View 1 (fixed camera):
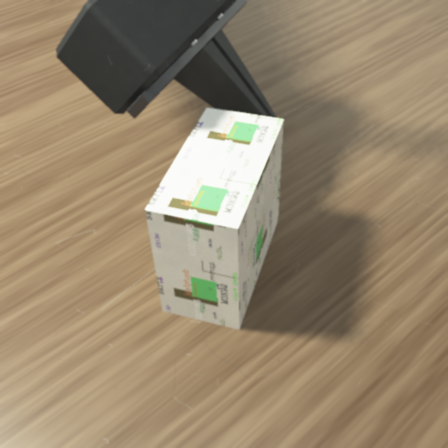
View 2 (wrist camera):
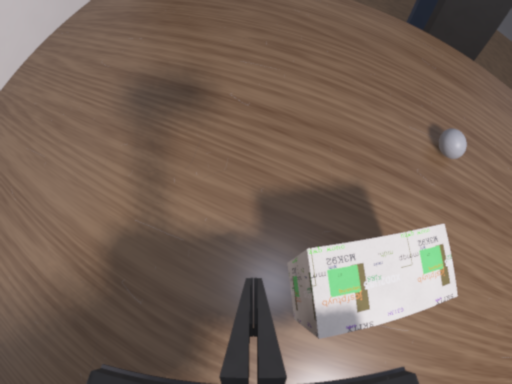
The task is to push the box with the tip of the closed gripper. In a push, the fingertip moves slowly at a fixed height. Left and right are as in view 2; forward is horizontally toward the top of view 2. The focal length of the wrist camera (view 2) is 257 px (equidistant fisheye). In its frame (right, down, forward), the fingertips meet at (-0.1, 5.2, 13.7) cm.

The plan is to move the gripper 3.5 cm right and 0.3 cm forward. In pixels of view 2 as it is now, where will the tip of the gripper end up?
(315, 277)

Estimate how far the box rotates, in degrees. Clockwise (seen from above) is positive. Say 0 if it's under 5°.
0
